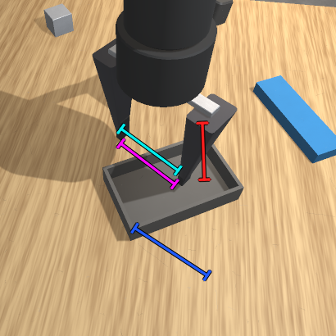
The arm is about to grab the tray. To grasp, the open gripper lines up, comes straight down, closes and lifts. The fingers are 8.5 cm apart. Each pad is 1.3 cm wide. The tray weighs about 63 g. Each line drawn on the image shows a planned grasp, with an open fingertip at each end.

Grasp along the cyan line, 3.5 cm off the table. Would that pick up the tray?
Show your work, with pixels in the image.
Open fingertips: (121, 128) and (178, 170)
Way in: clear.
Between the pads: nothing. They close 0.9 cm short of it.
Answer: No.
